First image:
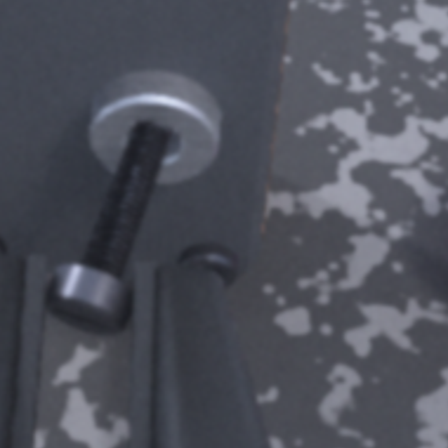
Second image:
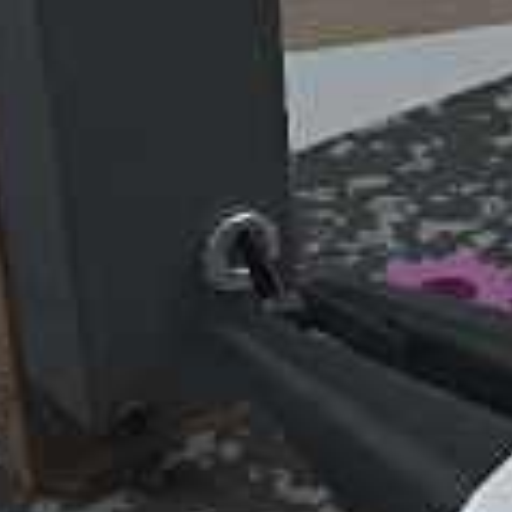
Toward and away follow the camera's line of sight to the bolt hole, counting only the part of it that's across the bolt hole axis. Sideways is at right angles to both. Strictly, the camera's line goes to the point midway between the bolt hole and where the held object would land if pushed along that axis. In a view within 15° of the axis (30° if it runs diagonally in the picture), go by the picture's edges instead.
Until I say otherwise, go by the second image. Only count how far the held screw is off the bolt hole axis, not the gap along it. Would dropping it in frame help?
Yes
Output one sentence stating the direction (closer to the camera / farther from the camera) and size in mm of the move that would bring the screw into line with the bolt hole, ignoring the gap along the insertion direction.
Move it 3 mm farther from the camera.
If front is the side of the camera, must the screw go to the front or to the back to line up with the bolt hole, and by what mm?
To the back, 3 mm.
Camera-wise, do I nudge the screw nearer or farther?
farther
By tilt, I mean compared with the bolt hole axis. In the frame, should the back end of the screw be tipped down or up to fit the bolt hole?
up
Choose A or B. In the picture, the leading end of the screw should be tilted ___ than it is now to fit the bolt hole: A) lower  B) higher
A
